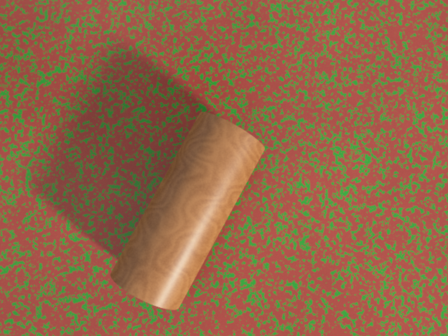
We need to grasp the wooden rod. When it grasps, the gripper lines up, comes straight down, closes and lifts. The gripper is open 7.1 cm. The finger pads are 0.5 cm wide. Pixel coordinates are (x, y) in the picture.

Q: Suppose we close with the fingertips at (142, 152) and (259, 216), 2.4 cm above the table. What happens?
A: It's held firmly, and lifts cleanly.
